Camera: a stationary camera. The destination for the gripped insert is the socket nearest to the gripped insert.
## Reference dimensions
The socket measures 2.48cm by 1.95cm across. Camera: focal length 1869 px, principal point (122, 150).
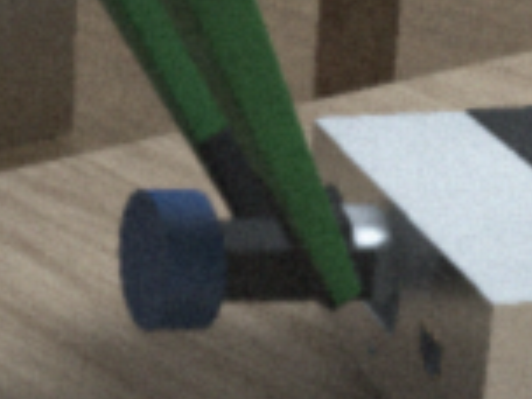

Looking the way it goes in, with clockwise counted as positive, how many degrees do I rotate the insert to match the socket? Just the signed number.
+9.0
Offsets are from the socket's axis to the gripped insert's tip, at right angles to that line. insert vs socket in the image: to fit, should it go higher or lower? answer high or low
low
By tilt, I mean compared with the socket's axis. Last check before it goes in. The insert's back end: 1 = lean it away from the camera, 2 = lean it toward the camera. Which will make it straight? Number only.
1
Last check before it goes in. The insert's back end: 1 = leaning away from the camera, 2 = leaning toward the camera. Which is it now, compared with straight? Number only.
2
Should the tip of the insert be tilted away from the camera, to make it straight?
No
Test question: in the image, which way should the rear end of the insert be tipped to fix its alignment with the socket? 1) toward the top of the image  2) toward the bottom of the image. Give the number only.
2
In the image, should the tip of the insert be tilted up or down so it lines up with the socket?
up
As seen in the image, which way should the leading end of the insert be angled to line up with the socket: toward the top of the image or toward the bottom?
top
